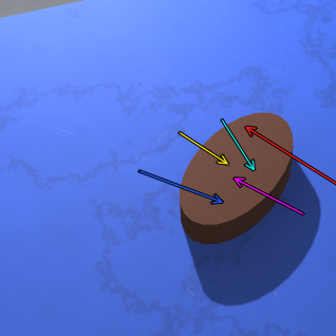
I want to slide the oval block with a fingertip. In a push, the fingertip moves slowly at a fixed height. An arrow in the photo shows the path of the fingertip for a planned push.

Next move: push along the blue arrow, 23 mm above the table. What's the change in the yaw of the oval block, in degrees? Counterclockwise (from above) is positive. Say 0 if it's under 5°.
30
